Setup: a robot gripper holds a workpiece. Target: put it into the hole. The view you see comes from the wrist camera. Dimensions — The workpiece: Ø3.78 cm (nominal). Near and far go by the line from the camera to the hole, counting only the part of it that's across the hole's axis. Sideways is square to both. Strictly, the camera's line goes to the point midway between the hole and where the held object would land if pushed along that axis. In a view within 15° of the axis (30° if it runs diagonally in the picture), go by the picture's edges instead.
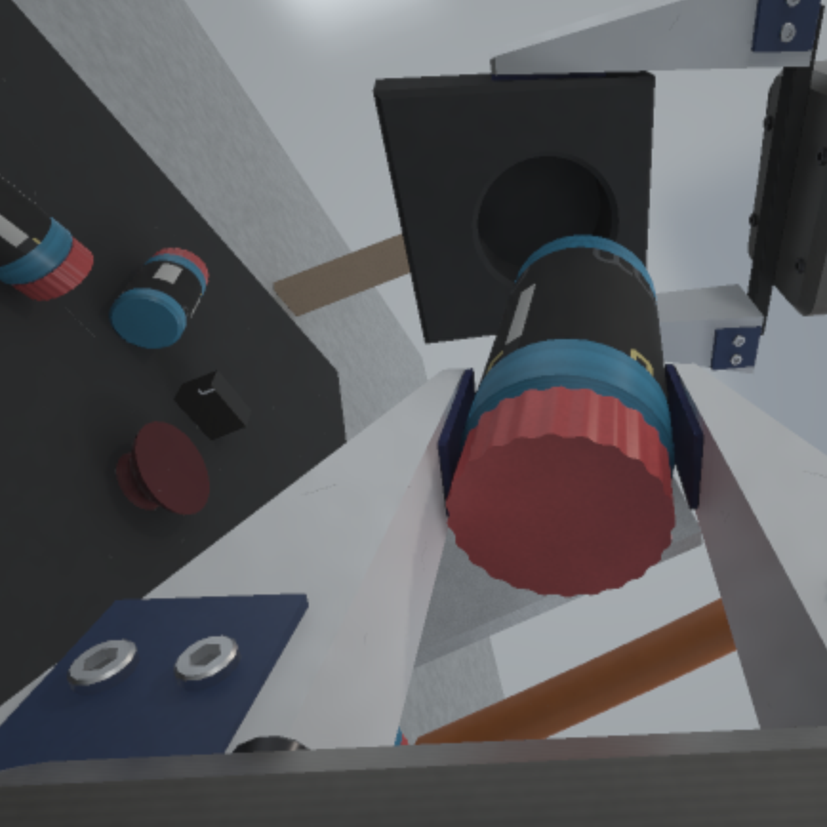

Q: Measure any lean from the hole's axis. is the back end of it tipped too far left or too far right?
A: left

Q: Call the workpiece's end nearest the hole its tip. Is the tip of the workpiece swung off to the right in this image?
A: Yes.

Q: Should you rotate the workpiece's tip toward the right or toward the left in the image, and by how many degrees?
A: Toward the left, 13°

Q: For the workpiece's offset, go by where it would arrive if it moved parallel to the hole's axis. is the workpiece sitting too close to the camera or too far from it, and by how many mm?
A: too far from the camera, 8.4 mm

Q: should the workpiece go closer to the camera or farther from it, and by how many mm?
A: closer to the camera, 8.4 mm

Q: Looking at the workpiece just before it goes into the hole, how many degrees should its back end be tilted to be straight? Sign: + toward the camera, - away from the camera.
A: -8°

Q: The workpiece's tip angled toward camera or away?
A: away
